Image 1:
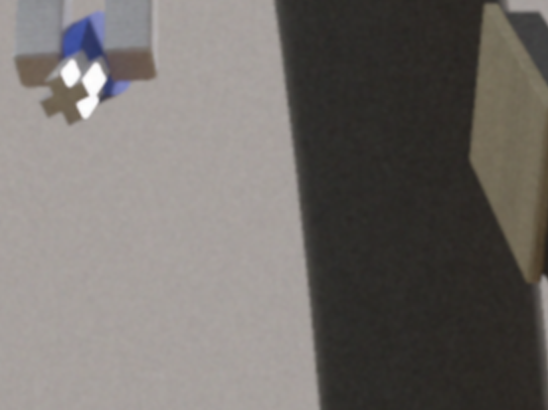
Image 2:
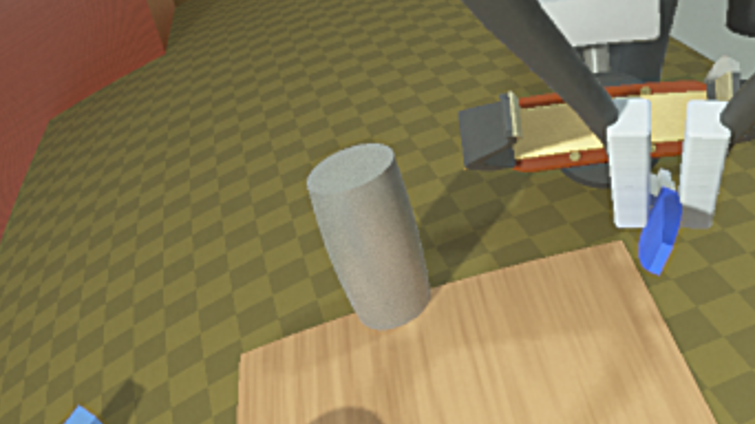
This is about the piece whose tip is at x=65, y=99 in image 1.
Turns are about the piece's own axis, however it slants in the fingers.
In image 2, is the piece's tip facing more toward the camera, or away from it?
away

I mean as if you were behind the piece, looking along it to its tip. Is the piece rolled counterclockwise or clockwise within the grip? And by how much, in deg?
clockwise, 22 degrees
